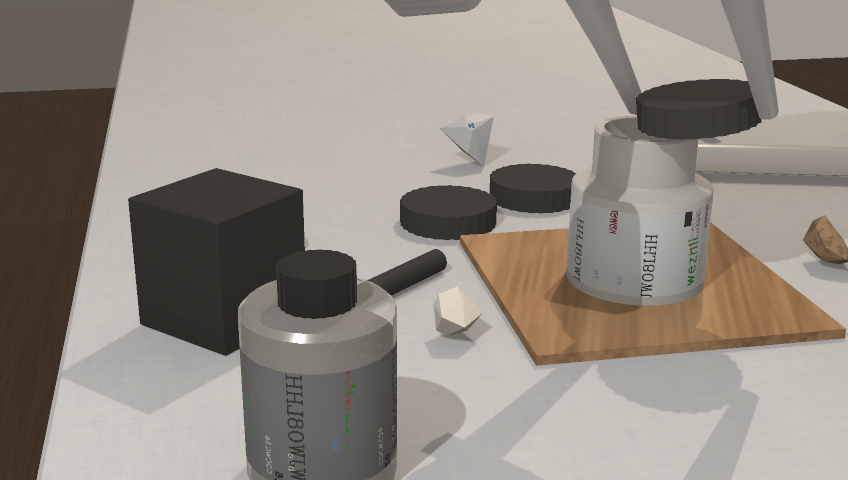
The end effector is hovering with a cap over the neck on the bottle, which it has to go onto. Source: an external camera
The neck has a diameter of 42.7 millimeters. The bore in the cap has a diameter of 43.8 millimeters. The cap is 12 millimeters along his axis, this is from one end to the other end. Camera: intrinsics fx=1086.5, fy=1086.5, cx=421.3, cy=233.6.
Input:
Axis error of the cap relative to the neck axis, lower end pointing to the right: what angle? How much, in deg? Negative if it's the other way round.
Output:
8

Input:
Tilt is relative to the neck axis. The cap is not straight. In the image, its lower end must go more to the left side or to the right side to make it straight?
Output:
left

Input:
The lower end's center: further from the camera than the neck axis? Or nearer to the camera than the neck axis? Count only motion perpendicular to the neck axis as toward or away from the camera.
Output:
nearer

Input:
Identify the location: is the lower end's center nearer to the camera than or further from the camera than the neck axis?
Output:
nearer

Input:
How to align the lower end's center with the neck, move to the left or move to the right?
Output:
left

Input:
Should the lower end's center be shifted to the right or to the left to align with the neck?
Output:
left
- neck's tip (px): [646, 128]
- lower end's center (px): [699, 122]
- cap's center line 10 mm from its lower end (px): [698, 98]
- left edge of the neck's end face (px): [597, 125]
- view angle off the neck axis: 75°
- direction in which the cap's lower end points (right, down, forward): [0.14, 0.93, 0.33]
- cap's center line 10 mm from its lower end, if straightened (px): [701, 98]
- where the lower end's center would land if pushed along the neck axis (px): [697, 137]
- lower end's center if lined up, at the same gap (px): [647, 113]
